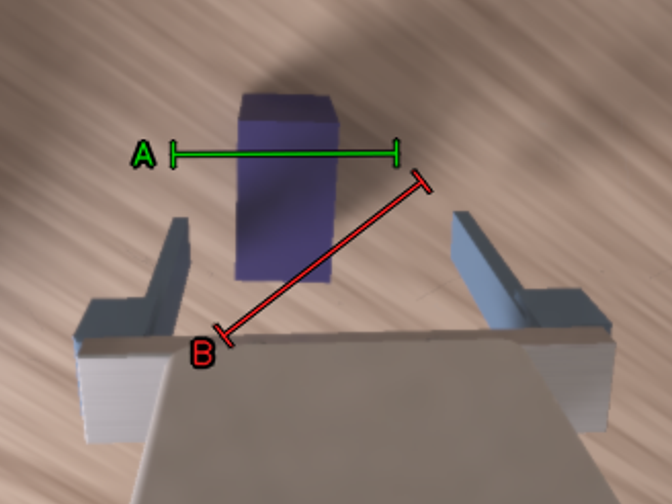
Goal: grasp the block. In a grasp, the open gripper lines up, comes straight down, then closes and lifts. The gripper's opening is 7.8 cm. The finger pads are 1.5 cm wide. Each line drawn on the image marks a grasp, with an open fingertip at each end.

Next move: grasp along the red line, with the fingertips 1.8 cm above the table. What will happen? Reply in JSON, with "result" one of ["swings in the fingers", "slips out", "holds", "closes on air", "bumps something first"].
{"result": "slips out"}
